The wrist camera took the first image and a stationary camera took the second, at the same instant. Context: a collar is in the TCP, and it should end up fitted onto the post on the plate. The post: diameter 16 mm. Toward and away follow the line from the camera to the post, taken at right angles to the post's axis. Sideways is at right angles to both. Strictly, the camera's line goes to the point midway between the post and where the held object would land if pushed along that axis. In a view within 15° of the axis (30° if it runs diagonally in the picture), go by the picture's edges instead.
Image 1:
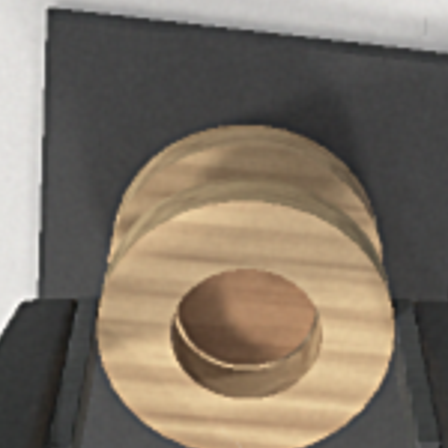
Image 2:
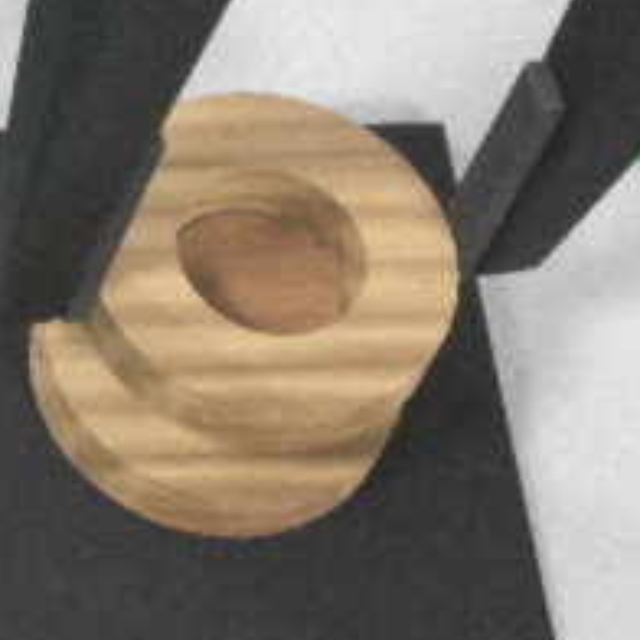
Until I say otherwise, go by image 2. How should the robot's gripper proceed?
It's lined up and straight, so push it straight on.
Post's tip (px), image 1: [246, 307]
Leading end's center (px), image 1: [246, 307]
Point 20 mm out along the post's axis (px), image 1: [245, 403]
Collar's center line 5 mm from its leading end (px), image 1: [246, 329]
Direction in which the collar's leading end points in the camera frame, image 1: [-0.05, -0.50, 0.86]
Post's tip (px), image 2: [252, 291]
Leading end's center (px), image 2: [253, 289]
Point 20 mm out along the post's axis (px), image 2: [312, 172]
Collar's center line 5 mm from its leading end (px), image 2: [267, 260]
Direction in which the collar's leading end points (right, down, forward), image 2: [-0.09, 0.49, 0.86]
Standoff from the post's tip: 0.0002 m
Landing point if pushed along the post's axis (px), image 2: [252, 290]
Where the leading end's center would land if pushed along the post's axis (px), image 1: [246, 306]
